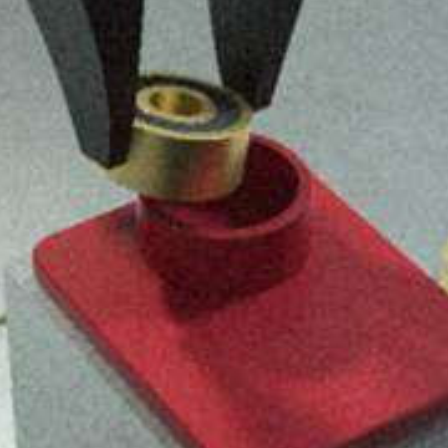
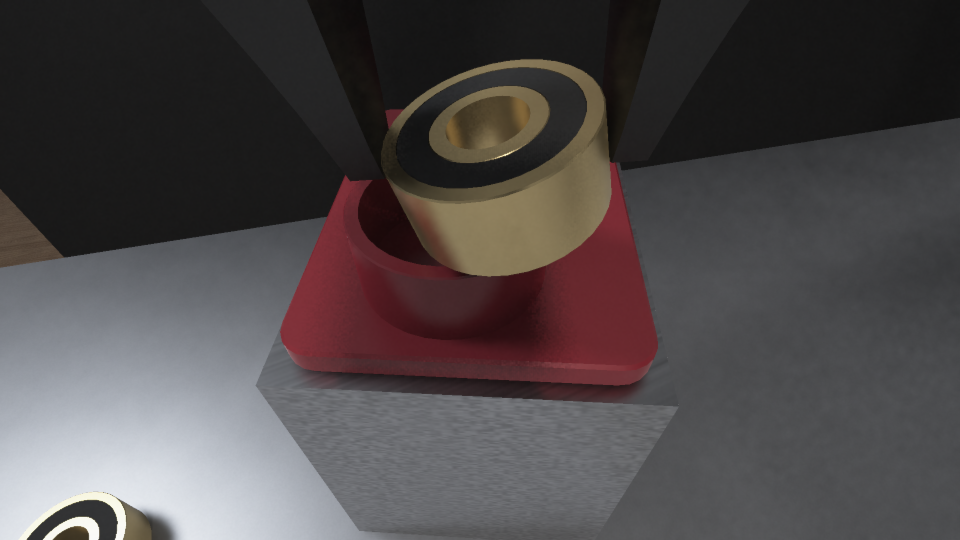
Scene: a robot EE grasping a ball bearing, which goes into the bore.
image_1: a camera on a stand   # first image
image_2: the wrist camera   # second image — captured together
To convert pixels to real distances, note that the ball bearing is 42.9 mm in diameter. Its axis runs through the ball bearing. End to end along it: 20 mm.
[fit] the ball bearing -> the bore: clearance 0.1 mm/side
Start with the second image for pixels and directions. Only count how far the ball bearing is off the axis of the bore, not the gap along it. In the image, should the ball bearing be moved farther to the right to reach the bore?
No
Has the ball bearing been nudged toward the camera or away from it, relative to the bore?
Toward it
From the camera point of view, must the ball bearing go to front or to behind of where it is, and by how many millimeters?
To behind, 9 mm
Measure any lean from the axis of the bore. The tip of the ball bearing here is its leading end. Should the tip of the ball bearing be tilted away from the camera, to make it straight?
No
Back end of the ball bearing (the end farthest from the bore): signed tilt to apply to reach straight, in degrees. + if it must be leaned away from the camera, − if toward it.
3°
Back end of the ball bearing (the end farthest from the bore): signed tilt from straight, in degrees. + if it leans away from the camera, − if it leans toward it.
-3°
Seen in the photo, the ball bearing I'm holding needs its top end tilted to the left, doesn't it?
No
